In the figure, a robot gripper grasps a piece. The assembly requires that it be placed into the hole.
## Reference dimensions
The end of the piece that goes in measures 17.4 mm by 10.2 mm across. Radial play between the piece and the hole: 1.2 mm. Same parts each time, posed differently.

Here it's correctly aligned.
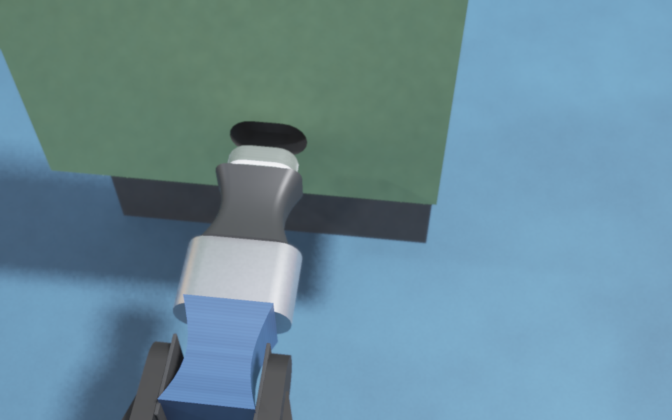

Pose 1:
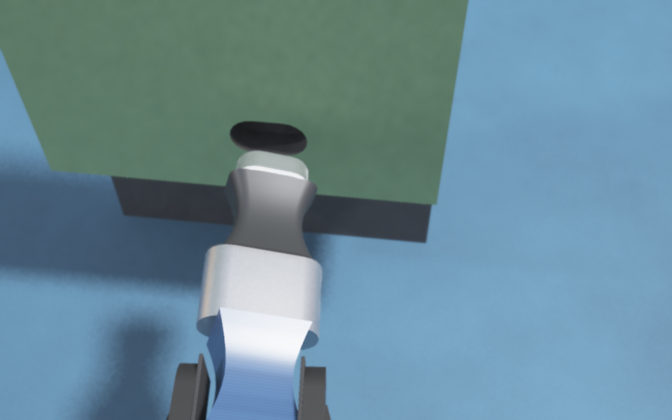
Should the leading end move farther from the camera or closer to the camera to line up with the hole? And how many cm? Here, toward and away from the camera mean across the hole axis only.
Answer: farther, 0.4 cm
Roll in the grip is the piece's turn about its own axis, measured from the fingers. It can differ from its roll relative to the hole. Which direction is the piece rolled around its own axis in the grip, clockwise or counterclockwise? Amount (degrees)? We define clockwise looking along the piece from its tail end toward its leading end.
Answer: clockwise, 15°
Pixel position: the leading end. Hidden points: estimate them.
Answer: [272, 165]
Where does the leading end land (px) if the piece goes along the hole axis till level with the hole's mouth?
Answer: [279, 130]
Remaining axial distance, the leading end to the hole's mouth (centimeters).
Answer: 1.1 cm

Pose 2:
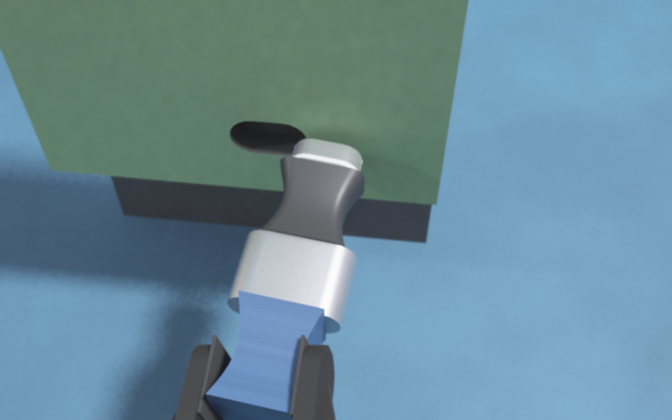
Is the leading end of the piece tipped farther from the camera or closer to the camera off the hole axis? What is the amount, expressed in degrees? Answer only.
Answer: closer, 7°
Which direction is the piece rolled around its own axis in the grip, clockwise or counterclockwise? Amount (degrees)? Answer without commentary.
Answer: clockwise, 12°
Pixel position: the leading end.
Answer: [329, 152]
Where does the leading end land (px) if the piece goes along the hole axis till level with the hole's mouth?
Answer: [330, 143]
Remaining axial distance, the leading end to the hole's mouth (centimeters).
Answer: 0.3 cm

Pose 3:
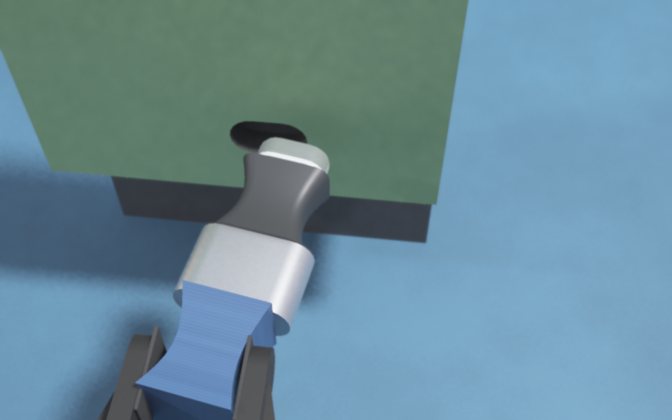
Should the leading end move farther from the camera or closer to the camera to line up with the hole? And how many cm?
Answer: farther, 0.8 cm
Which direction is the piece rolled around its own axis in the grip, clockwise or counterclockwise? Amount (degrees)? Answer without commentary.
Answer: 0°
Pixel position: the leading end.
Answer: [296, 154]
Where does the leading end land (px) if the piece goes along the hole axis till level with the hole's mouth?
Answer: [301, 124]
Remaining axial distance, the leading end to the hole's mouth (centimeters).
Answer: 0.9 cm

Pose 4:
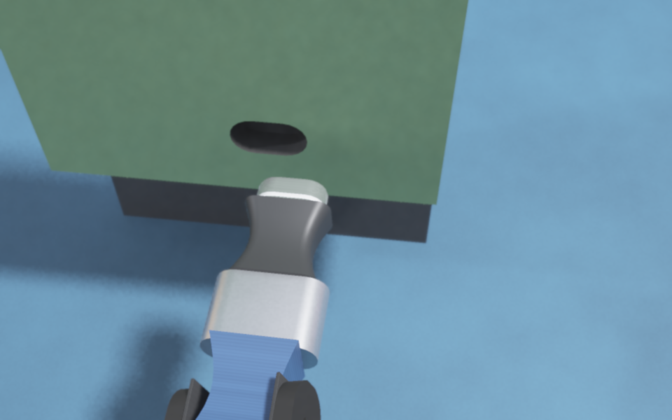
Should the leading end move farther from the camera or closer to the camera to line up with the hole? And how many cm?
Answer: closer, 0.3 cm
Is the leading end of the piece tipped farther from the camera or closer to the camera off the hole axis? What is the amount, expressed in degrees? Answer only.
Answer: closer, 1°
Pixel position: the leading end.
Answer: [294, 190]
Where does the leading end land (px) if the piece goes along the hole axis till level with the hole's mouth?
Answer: [300, 151]
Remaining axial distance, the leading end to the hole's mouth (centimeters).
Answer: 1.2 cm

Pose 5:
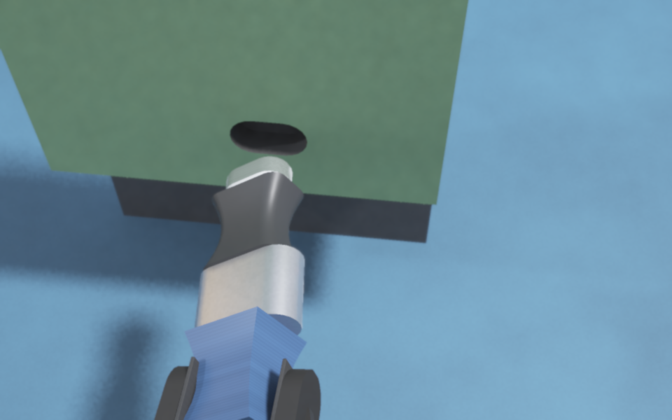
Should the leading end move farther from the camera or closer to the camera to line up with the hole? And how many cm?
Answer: 0.0 cm
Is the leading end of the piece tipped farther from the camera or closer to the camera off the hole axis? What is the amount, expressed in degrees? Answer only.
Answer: farther, 3°
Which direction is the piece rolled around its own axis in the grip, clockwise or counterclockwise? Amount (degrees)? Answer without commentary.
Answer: counterclockwise, 18°
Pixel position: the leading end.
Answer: [259, 174]
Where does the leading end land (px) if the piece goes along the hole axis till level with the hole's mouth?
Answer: [266, 137]
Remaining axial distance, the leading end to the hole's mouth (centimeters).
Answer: 1.2 cm

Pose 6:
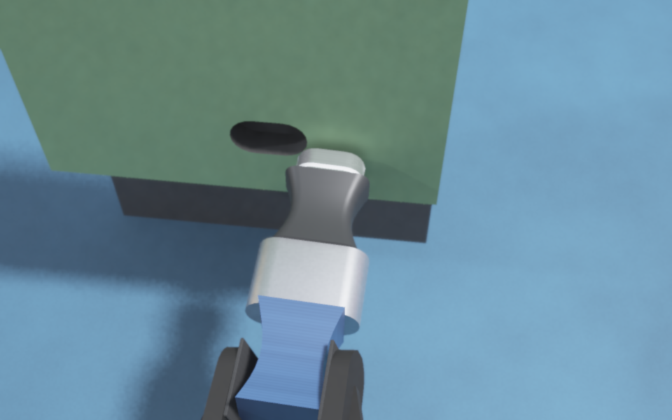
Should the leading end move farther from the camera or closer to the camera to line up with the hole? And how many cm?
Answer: closer, 0.3 cm
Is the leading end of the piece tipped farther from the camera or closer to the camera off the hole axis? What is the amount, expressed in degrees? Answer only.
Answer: closer, 2°
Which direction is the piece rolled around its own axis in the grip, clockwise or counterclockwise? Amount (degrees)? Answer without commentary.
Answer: clockwise, 15°
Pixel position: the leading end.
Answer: [331, 161]
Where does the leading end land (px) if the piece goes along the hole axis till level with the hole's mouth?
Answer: [332, 156]
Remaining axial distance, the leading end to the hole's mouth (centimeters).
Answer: 0.2 cm

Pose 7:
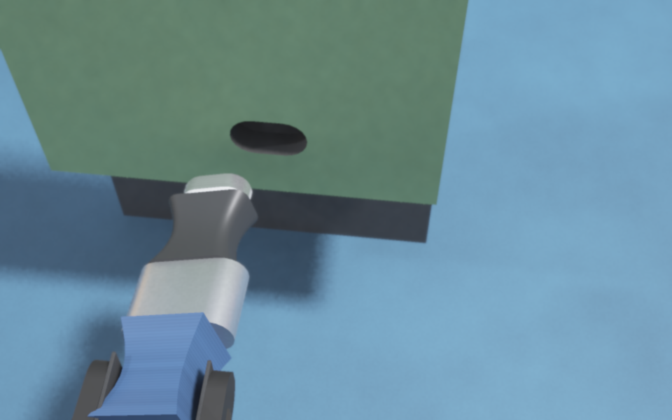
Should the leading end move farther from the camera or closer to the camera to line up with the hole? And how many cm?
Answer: closer, 1.0 cm
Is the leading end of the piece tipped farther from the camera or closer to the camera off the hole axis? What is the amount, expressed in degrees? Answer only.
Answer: farther, 5°
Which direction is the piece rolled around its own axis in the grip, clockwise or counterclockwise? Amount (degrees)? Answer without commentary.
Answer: counterclockwise, 15°
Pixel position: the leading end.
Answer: [219, 187]
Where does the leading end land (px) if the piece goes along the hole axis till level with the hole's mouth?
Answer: [227, 153]
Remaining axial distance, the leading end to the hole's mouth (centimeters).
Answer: 1.1 cm
